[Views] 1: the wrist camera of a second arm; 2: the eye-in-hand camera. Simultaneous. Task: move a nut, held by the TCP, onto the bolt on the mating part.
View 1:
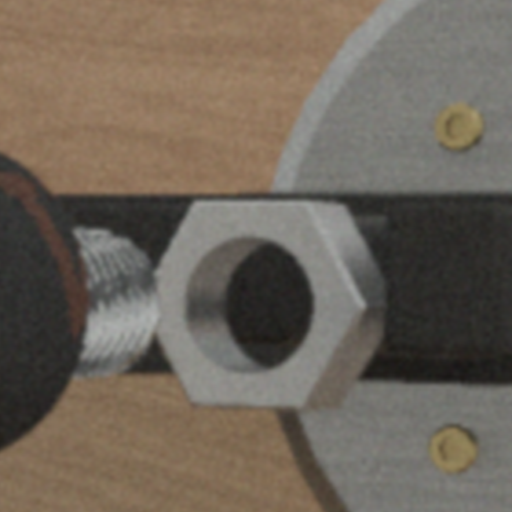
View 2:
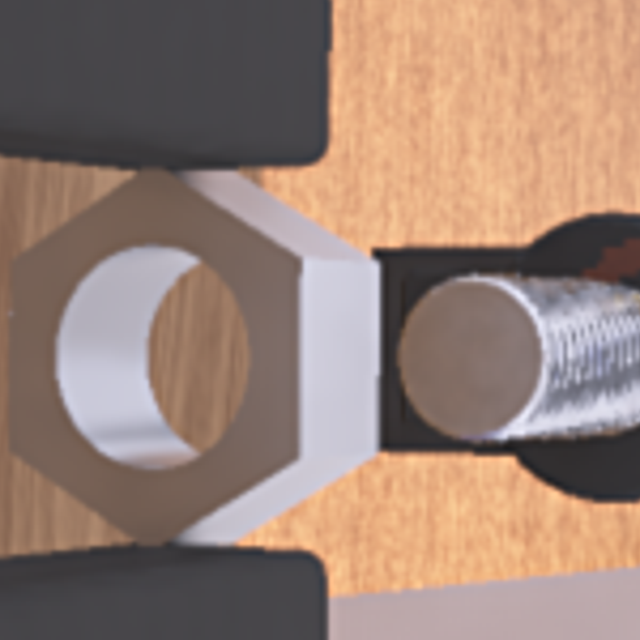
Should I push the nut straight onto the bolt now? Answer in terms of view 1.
Yes. It's lined up and straight, so guide it straight on.
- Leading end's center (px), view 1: (248, 305)
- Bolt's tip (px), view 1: (95, 303)
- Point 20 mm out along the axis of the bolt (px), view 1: (231, 305)
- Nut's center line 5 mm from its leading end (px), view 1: (276, 305)
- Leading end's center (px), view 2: (237, 357)
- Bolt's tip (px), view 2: (471, 357)
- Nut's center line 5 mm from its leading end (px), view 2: (174, 357)
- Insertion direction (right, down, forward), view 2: [0.49, -0.01, 0.87]
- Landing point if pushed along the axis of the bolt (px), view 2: (471, 357)
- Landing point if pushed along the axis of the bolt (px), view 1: (95, 303)
